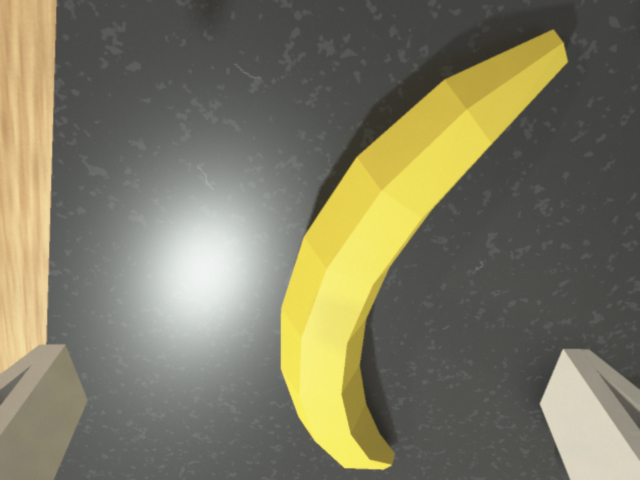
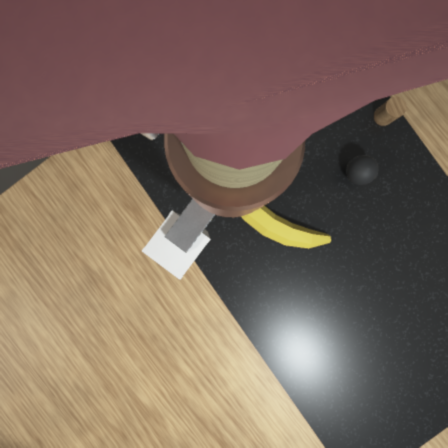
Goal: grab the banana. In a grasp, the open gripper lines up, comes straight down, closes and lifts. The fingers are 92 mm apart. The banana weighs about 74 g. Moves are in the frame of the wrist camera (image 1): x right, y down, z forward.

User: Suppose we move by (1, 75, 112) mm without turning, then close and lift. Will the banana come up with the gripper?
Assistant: No.

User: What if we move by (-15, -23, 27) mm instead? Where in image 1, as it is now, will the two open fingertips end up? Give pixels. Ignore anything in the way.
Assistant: (74, 249) and (439, 253)

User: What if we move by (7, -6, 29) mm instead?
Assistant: (164, 318) and (524, 321)
